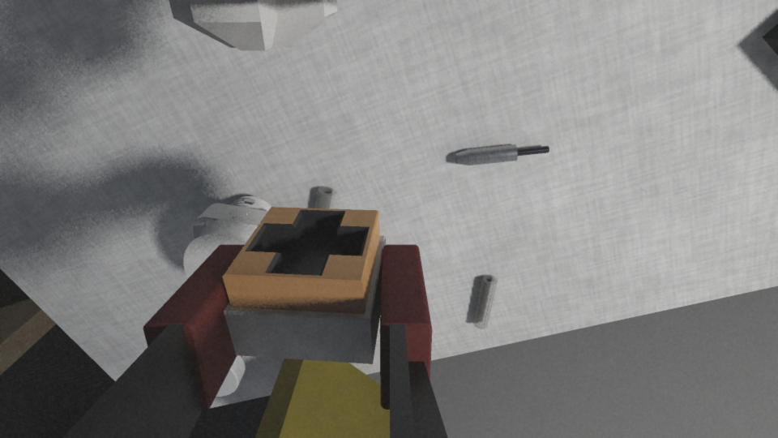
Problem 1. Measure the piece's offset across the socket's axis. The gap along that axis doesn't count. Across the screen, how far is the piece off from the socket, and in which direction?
3.3 mm to the left
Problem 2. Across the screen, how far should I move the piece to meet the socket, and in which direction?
3.3 mm to the right
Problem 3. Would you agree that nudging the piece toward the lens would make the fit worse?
Yes
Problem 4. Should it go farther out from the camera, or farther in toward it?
Farther out from the camera, 4.2 mm.
